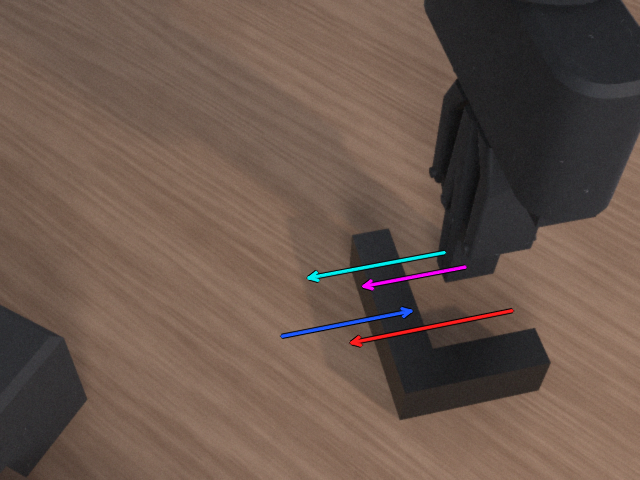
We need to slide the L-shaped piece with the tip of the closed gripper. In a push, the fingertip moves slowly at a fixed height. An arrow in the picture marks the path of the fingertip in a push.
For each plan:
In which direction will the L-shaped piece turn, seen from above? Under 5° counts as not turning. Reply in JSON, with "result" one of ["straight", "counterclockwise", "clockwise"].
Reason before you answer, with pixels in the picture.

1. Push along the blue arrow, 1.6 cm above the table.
Center of mass: [426, 337]
Path: [282, 336] to [410, 311]
Looking along the push, its line passes 1.1 cm left of the center of mass.
Pushing on the left turns it clockwise.
Answer: {"result": "clockwise"}
